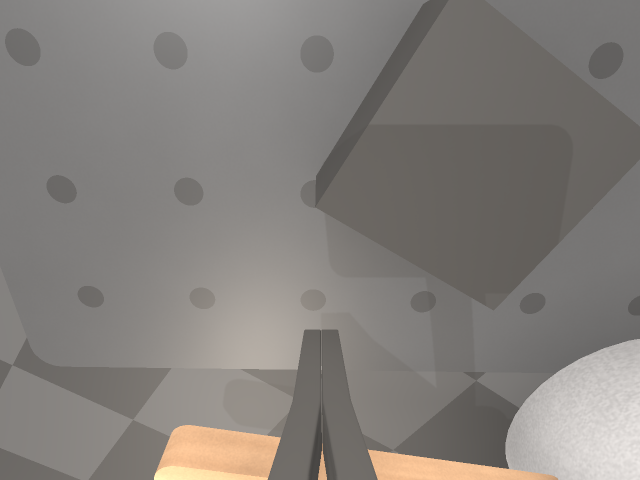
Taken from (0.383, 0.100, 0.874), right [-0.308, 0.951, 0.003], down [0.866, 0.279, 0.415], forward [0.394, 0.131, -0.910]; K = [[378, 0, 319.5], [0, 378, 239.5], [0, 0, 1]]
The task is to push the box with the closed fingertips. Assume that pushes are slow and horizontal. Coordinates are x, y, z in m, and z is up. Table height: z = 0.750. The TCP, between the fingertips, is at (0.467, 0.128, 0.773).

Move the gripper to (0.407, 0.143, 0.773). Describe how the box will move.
It slides along with almost no turn.

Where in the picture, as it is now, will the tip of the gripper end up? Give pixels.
(437, 205)

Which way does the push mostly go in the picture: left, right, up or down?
up

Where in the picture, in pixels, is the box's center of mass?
(459, 161)

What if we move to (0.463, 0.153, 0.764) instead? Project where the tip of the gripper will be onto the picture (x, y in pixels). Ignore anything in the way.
(391, 343)

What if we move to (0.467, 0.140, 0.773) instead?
(355, 361)

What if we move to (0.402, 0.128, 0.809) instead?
(430, 225)
